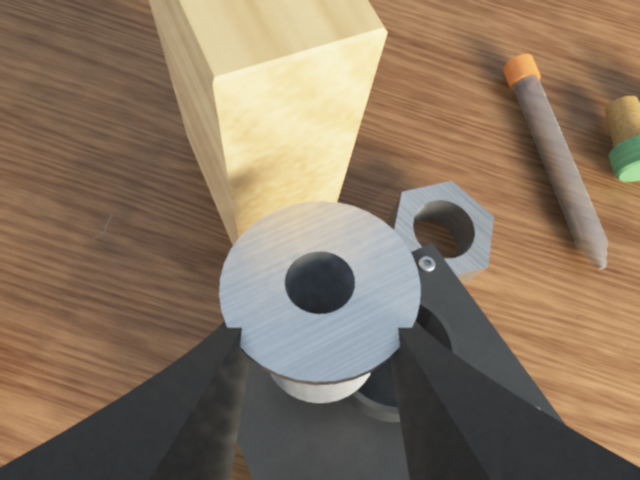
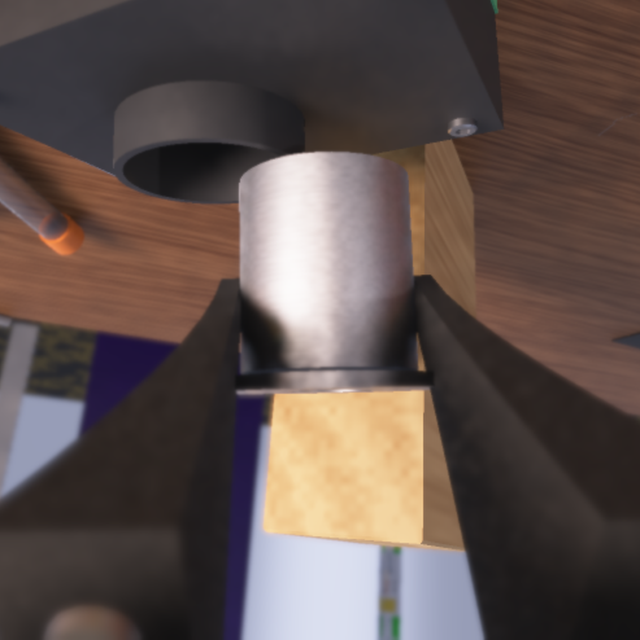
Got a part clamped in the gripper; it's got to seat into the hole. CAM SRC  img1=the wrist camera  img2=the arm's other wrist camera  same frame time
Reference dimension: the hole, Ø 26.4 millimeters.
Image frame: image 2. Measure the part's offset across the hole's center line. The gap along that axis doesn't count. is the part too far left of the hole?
no

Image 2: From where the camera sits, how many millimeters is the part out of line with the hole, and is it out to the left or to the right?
17.2 mm, to the right
